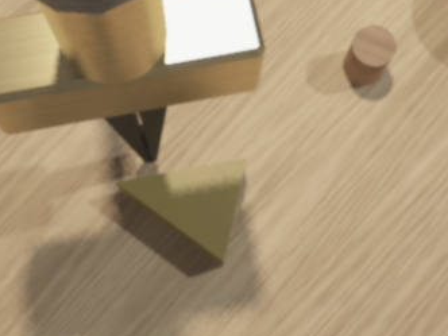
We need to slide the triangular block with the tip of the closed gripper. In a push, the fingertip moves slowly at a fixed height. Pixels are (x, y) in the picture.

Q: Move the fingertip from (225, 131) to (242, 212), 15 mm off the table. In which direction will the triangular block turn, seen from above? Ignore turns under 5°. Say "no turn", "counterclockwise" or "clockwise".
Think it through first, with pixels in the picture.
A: In the picture, it goes mostly down.
The center of mass is at (195, 204).
The push's line passes right of the center of mass.
Pushing down, right of the center of mass, turns it clockwise.
Answer: clockwise
